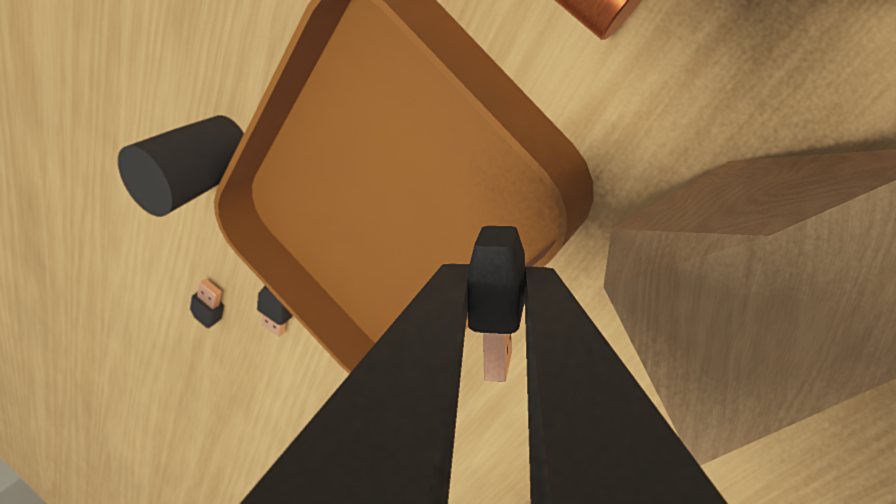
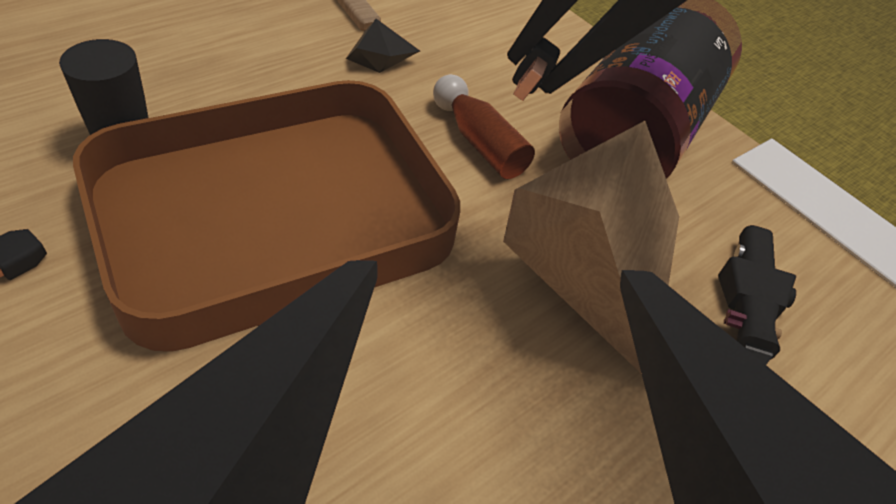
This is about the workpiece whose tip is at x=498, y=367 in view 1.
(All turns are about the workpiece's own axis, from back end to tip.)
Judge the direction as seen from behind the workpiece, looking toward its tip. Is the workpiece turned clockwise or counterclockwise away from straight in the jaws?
clockwise

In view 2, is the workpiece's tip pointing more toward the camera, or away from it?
toward
